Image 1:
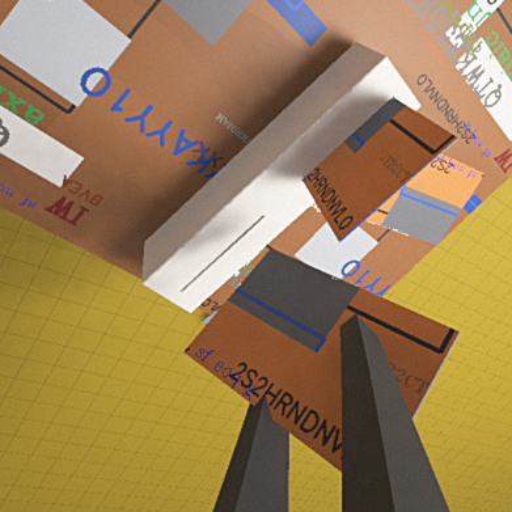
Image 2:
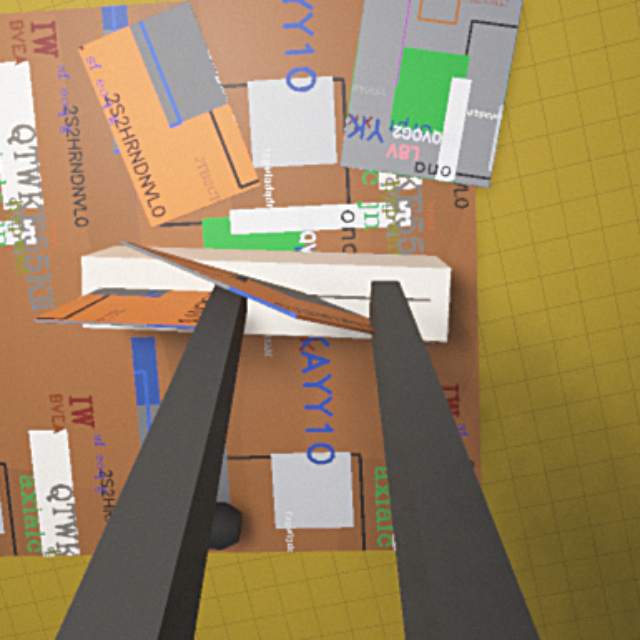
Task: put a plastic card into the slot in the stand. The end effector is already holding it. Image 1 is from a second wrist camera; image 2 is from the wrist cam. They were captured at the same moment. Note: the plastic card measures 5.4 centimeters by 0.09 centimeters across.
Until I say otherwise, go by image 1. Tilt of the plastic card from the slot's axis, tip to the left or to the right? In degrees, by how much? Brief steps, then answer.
Tip at [230, 297]
50 mm back along its center line: [325, 352]
If it were straight, that would be at [249, 398]
The difference has a component of 85.0 px to the right
At about 3.07 px/mm, that's 85.0 / 3.07 = 27.7 mm
Its tail end leans asin(27.7 / 50) = 34° that way, so its tip points to the left
Answer: Left, 34°

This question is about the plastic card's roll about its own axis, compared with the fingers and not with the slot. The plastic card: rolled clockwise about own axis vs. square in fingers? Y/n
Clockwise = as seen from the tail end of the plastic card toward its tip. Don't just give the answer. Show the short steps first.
Across its tip, its midline runs from [186, 349] to [269, 250]
Square in the fingers, that would run from [200, 356] to [258, 240]
So it's rolled about 21° clockwise
Answer: Yes

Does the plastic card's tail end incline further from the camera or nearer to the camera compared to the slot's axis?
Nearer

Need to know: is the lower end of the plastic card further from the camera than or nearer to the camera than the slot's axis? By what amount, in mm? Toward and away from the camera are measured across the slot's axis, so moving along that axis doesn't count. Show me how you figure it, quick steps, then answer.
Image 1: tip at [230, 297], slot at [221, 254]
Image 2: tip at [364, 317], slot at [361, 297]
Let g be the gap along the axis, d the offset away from image 1's camera, and s the offset to the right in image 1
s ≈ 0.1 mm
In image 1 it looks 17.6 mm out along the axis: 0.57 g + 0.82 d = 17.6
In image 2 it looks 6.7 mm out along the axis: 0.21 g - 0.63 d - 0.74 s = 6.7
Solving: g = 31.3 mm, d = -0.3 mm
Answer: Nearer, 0.3 mm

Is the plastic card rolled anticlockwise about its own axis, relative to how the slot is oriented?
No

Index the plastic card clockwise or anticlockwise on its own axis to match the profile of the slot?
Anticlockwise
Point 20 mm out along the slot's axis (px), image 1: [226, 280]
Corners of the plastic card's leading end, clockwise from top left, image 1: [268, 250], [269, 251], [186, 349], [185, 348]
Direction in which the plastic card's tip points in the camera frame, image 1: [-0.76, -0.26, 0.60]
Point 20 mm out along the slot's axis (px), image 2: [363, 309]
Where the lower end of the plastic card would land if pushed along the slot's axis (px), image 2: [360, 297]
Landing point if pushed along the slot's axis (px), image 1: [221, 254]

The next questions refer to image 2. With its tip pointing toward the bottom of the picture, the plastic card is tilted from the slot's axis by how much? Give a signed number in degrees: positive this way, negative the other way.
18
